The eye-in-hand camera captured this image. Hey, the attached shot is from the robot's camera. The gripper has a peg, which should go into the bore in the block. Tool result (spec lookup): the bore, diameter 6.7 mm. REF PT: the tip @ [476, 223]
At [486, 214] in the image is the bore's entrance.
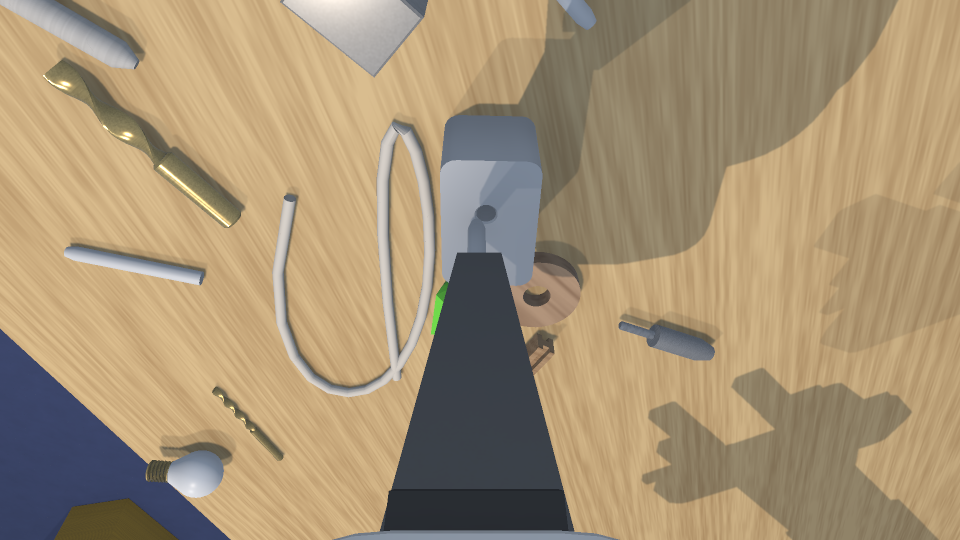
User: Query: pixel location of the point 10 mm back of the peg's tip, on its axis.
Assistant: [476, 241]
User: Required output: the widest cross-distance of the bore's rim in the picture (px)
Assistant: 20 px
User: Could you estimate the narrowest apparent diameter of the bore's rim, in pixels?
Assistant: 16 px
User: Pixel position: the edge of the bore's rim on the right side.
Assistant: [495, 214]
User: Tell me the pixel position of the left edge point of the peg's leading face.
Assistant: [470, 223]
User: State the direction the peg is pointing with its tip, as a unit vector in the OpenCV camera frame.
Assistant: [0.00, -0.63, 0.77]
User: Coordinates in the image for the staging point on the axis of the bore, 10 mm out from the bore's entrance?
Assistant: [486, 232]
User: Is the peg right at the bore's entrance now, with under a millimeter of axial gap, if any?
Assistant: yes
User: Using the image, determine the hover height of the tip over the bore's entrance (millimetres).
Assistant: 0.2 mm
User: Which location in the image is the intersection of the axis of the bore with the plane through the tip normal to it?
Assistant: [486, 214]
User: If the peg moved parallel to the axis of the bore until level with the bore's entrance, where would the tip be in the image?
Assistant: [476, 223]
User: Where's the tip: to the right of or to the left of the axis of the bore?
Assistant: left
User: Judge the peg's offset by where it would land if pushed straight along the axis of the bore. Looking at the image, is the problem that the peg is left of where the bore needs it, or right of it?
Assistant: It's left of it.
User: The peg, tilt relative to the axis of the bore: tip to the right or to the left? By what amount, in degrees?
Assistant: 0°
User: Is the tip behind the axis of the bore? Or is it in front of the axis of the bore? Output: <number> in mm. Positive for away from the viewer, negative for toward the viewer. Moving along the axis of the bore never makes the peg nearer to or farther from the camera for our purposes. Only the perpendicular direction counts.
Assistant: +3.7
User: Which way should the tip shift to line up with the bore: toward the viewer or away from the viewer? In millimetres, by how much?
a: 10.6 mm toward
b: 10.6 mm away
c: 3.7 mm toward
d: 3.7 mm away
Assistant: c
